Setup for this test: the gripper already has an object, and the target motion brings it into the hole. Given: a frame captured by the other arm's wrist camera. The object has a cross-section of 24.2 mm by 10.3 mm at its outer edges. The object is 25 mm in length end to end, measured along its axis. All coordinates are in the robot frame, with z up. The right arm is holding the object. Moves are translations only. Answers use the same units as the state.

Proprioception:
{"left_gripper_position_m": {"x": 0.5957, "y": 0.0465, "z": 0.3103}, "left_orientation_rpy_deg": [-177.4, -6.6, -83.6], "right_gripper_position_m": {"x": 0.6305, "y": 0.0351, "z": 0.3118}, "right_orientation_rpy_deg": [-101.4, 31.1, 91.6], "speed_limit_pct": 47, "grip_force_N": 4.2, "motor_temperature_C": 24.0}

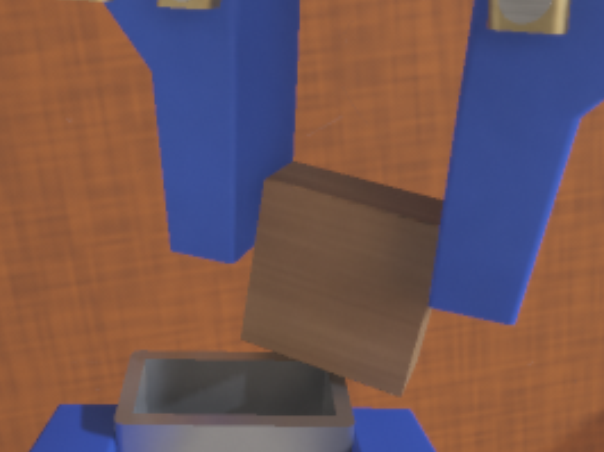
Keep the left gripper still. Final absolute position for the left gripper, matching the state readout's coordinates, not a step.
{"x": 0.5957, "y": 0.0465, "z": 0.3103}
